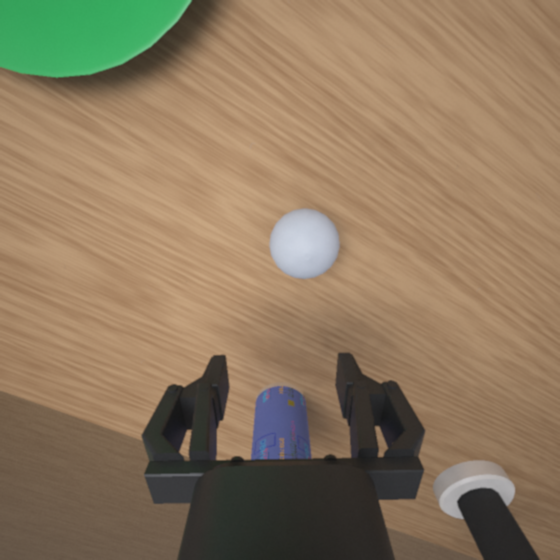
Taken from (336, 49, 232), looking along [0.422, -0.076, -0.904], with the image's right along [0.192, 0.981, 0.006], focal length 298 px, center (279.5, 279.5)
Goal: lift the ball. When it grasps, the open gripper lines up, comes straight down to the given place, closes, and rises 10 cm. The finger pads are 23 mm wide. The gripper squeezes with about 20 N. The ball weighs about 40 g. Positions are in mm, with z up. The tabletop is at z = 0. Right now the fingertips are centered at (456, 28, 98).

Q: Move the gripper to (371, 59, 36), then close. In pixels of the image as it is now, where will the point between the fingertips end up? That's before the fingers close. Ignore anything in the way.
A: (303, 194)

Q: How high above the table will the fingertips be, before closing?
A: 36 mm

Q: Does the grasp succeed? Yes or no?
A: No

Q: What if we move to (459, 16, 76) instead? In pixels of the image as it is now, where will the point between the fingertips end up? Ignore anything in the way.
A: (265, 353)
